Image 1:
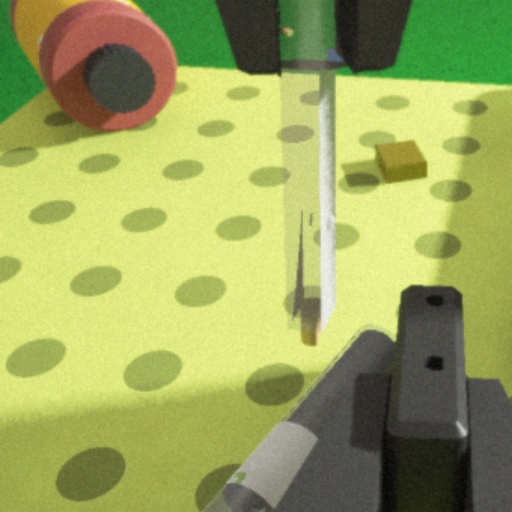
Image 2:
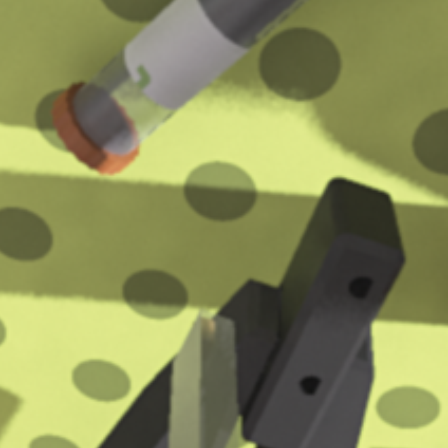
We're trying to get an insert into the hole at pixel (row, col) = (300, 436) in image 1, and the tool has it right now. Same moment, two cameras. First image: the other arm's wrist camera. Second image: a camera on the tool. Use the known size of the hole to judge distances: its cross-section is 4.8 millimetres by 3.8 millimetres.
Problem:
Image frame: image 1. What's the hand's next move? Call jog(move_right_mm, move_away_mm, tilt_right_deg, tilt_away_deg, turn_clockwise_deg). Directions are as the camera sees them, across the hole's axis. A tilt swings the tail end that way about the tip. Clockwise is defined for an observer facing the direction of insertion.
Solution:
jog(24.7, 16.0, -1, -5, -5)
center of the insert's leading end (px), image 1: (312, 340)
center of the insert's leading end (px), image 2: (203, 327)
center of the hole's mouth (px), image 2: (361, 287)
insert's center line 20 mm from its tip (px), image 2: (202, 386)
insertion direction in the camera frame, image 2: [0.08, -0.56, 0.83]
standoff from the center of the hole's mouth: 0.3 mm
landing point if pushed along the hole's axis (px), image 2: (203, 326)
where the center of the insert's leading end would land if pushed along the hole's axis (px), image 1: (312, 342)
